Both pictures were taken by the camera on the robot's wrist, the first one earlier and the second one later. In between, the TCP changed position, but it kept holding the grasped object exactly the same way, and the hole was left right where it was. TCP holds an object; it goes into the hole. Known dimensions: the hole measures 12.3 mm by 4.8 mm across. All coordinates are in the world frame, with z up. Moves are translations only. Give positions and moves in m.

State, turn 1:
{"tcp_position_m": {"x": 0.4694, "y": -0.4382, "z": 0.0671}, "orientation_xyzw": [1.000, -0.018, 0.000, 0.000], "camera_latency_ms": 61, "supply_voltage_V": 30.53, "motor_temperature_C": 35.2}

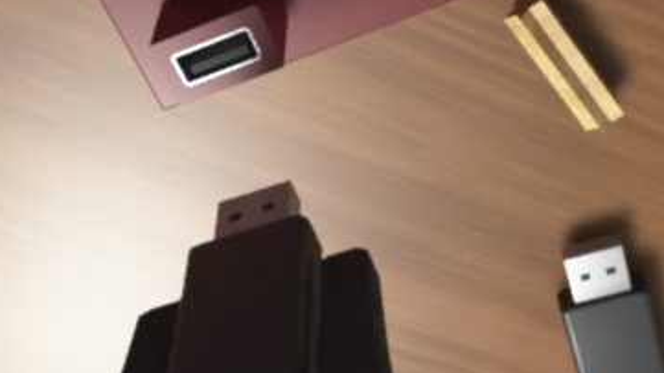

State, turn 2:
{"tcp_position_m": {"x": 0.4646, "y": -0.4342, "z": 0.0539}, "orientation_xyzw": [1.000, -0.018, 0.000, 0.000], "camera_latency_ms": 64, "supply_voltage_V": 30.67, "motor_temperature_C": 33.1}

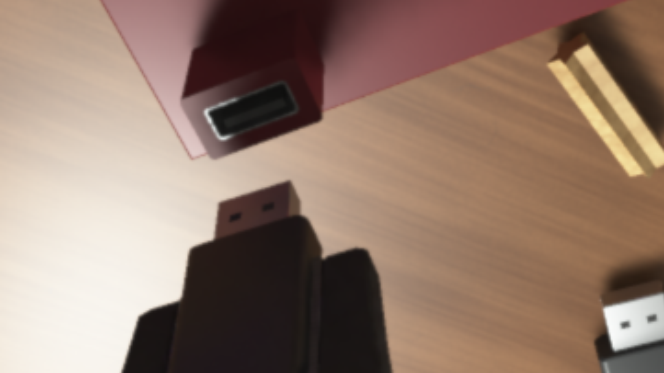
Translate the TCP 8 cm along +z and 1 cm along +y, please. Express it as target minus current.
{"x": 0.0000, "y": 0.0100, "z": 0.0800}
